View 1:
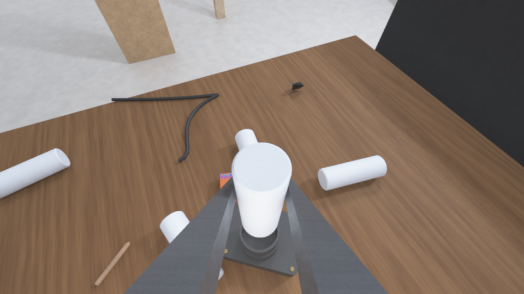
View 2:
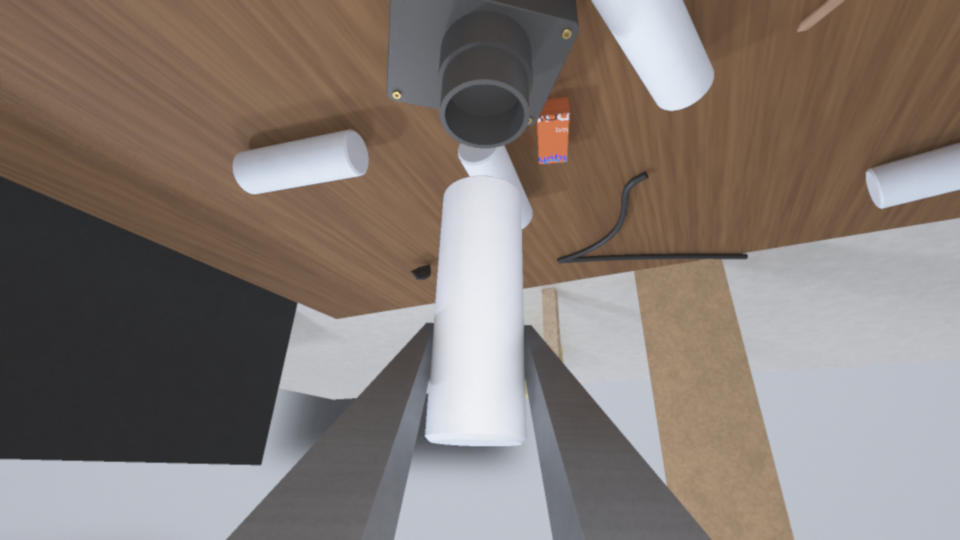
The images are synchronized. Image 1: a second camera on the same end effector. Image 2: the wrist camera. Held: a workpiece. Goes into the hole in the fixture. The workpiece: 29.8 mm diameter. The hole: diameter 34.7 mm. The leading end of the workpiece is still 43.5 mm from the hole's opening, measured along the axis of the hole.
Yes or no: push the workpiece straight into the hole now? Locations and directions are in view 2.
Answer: Yes. It's lined up and straight, so push it straight in.
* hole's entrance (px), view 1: (259, 230)
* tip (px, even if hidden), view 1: (260, 218)
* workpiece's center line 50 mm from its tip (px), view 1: (260, 195)
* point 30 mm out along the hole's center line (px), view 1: (259, 221)
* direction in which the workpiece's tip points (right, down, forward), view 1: [-0.02, 0.56, 0.83]
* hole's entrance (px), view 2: (484, 117)
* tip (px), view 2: (482, 197)
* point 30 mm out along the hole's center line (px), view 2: (483, 172)
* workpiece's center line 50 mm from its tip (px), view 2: (478, 320)
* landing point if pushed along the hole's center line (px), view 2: (484, 114)
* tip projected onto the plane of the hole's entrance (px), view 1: (259, 232)
